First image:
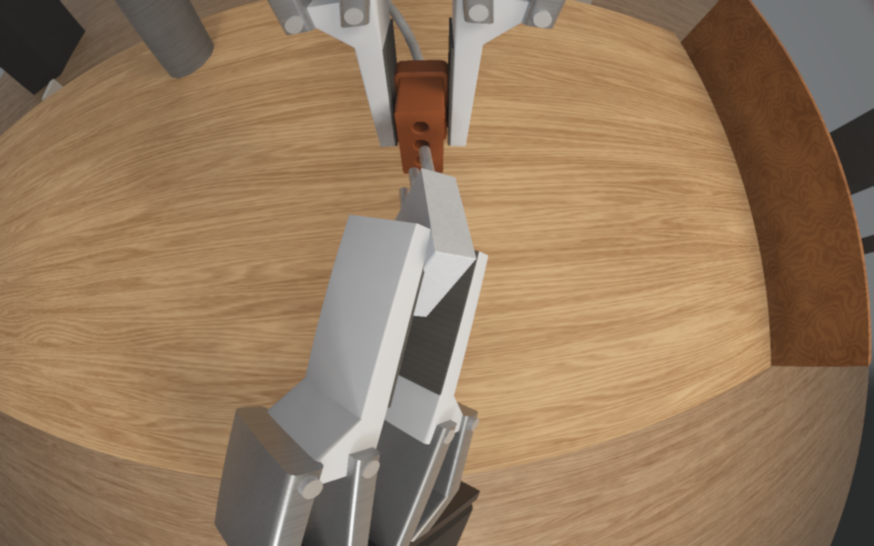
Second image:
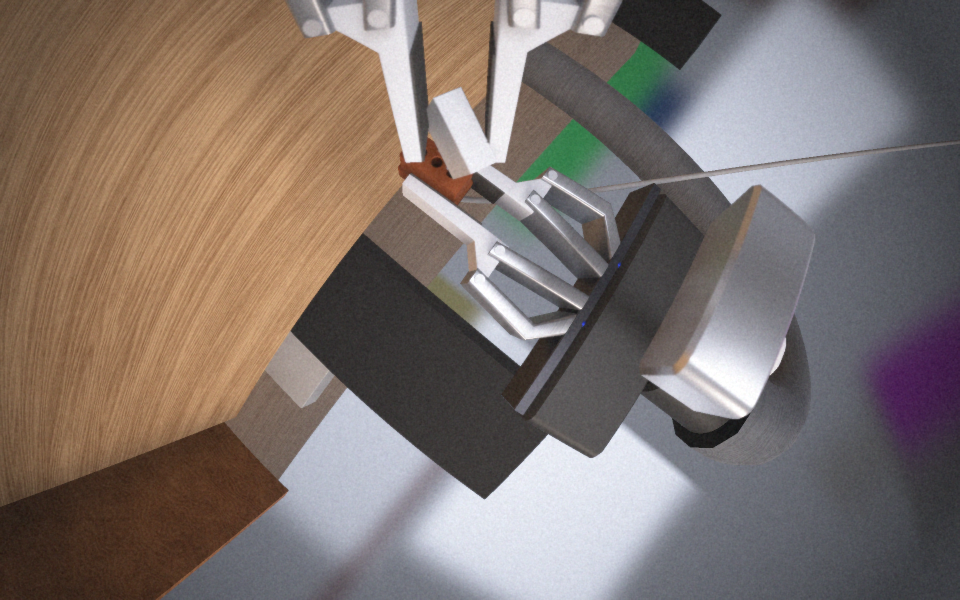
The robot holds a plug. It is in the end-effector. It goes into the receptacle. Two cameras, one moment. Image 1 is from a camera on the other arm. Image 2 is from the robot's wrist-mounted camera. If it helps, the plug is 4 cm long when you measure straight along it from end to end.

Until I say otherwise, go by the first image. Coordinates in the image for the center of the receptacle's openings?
(421, 145)

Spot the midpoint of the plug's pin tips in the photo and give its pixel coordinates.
(413, 171)

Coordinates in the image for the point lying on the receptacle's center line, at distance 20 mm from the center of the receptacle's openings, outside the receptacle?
(419, 199)

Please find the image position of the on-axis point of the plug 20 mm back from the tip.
(420, 220)

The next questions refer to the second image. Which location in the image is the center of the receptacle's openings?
(437, 161)

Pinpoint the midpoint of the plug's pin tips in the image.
(441, 148)

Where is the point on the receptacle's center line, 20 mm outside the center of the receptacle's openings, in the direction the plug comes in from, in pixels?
(439, 142)

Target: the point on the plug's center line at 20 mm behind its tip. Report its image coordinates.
(451, 140)

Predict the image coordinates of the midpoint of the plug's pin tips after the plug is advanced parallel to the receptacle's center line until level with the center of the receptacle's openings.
(439, 158)

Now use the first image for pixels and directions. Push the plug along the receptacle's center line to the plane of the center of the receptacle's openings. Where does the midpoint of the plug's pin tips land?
(414, 145)

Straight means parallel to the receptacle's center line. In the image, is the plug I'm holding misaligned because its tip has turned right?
No

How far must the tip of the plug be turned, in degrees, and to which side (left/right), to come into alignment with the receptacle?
7 degrees, right

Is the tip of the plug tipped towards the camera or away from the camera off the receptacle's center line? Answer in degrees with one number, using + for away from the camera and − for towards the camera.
+15

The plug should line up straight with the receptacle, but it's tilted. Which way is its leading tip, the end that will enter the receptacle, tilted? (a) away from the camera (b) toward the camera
a

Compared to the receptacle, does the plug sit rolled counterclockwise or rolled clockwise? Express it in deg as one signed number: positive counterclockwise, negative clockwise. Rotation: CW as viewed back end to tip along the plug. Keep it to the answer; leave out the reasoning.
-26

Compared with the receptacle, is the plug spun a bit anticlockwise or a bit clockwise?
clockwise

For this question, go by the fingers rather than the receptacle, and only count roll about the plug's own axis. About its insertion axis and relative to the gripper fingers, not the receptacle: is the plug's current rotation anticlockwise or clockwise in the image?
anticlockwise
